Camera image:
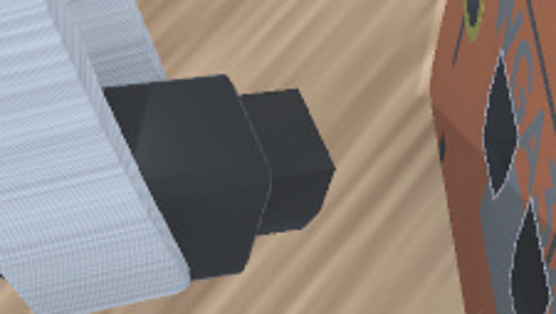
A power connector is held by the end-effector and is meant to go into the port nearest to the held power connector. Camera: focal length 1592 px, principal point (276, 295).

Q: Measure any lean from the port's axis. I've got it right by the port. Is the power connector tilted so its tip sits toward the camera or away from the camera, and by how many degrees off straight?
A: Tip away from the camera, 16°
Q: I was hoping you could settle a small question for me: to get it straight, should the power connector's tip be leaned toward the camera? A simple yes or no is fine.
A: Yes
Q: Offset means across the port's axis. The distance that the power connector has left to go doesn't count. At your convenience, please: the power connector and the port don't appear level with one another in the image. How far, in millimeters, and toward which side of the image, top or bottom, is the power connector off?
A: Toward the bottom, 3.5 mm
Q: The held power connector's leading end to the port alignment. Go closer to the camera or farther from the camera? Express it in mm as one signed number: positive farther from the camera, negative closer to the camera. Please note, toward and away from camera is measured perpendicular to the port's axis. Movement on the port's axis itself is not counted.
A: -4.0
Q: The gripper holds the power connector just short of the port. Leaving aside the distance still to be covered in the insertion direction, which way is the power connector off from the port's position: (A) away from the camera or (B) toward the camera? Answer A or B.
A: A
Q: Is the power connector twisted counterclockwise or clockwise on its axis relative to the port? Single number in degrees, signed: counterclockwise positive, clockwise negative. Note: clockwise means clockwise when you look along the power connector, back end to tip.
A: 2
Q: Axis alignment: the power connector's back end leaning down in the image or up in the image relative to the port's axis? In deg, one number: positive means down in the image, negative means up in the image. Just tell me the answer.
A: 6
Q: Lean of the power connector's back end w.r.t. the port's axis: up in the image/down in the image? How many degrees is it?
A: Down, 6 deg
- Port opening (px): (498, 132)
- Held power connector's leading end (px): (305, 165)
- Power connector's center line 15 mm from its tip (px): (183, 181)
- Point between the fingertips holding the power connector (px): (116, 218)
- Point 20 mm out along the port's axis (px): (325, 134)
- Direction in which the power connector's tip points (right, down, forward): [0.92, -0.15, 0.36]
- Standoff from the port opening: 21.8 mm
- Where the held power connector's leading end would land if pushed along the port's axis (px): (490, 162)
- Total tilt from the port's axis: 18 deg
